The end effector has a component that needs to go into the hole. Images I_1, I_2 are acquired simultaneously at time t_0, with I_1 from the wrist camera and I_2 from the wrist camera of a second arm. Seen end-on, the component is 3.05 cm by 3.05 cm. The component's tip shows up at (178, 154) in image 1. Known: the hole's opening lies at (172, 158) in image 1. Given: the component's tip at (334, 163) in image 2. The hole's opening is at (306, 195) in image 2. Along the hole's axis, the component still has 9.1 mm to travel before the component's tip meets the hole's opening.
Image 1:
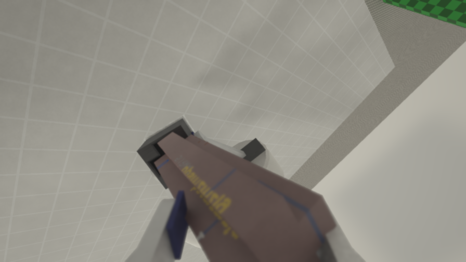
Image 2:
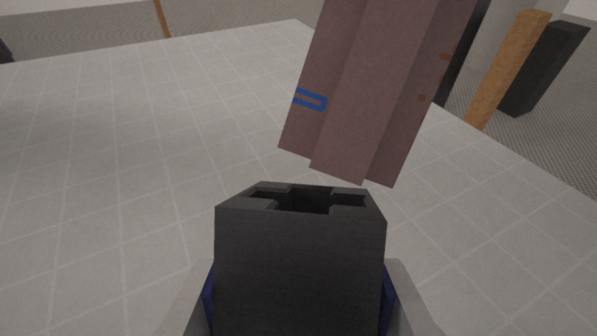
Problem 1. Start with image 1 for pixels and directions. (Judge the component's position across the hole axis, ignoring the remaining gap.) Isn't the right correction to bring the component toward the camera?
No
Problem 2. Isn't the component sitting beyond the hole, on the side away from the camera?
No
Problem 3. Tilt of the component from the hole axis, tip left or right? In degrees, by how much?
16° left
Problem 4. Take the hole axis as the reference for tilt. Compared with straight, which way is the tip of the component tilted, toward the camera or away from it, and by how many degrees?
Away from the camera, 8°
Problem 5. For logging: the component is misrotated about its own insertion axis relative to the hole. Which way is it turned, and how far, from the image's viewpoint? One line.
counterclockwise 2 degrees
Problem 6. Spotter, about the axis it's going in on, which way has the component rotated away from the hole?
Counterclockwise
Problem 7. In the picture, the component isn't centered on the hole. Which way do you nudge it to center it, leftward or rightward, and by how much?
Leftward, 3.2 mm
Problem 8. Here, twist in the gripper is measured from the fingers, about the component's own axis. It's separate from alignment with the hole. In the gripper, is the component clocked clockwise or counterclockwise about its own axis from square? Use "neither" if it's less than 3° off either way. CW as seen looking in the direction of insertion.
counterclockwise
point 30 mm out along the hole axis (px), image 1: (168, 174)
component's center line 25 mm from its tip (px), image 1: (188, 164)
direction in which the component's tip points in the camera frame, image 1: [-0.47, -0.12, 0.87]
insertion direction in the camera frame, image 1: [-0.19, -0.20, 0.96]
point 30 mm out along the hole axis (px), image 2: (313, 81)
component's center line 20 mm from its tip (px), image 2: (361, 90)
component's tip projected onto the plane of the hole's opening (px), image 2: (331, 196)
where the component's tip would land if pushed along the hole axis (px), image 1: (179, 150)
